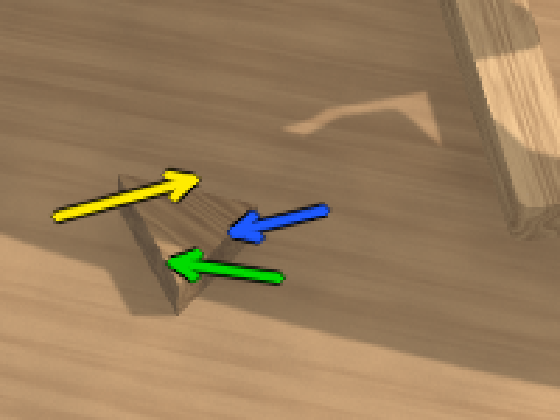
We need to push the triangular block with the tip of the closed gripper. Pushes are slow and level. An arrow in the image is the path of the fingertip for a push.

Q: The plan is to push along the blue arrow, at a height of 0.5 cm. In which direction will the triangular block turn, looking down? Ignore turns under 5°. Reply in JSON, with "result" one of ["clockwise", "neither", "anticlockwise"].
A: {"result": "neither"}
